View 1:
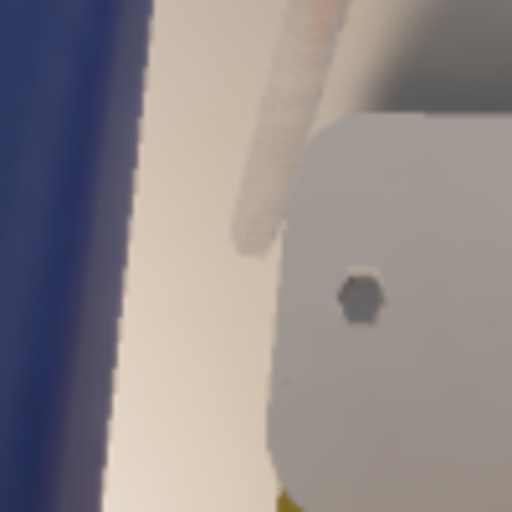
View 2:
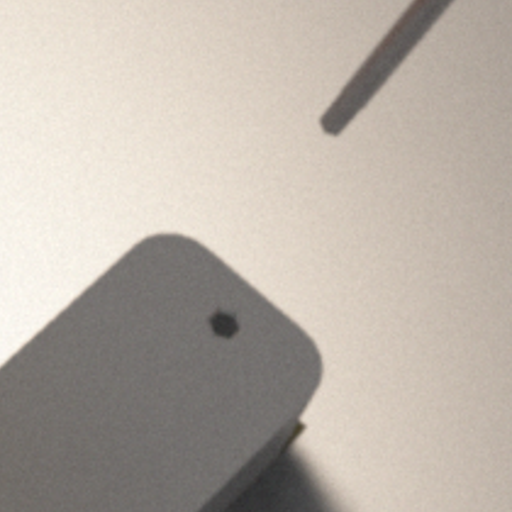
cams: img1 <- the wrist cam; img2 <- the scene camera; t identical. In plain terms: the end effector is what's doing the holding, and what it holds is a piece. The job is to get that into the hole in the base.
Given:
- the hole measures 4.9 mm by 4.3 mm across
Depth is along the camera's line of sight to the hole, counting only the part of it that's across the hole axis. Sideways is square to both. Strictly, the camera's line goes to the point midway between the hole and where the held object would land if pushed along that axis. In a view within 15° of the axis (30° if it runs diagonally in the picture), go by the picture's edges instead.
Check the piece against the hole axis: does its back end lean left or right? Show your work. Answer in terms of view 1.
Tip at (253, 234)
30 mm back along its center line: (292, 92)
If it were straight, that would be at (209, 161)
The difference has a component of 76.4 px right
At about 14.48 px/mm, that's 76.4 / 14.48 = 5.3 mm
Its back end leans asin(5.3 / 30) = 10° that way, so its tip points left
So: right

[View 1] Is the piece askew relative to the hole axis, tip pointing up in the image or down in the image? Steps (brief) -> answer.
Tip at (253, 234)
30 mm back along its center line: (292, 92)
If it were straight, that would be at (209, 161)
The difference has a component of 72.6 px up in the image
At about 15.96 px/mm, that's 72.6 / 15.96 = 4.5 mm
Its back end leans asin(4.5 / 30) = 9° that way, so its tip points down in the image
So: down
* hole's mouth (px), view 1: (360, 297)
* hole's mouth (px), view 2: (225, 324)
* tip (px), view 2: (332, 124)
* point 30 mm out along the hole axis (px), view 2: (279, 217)
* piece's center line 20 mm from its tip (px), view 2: (377, 68)
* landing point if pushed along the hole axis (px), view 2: (244, 295)
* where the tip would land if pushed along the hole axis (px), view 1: (299, 308)

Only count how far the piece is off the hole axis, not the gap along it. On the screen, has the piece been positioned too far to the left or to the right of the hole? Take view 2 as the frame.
It has been positioned too far to the right.
